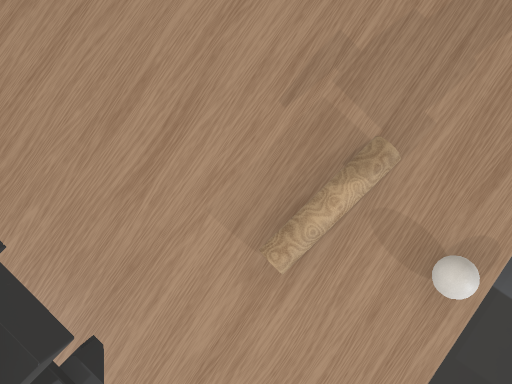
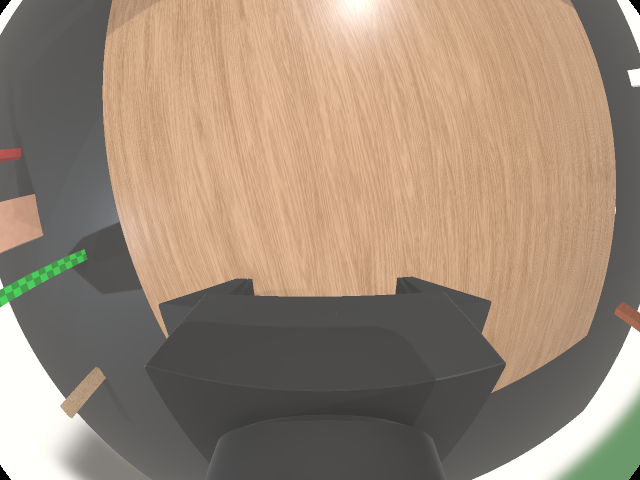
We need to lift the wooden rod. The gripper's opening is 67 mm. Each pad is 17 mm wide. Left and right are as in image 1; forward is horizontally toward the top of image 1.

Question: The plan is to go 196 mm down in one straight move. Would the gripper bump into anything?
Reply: Yes
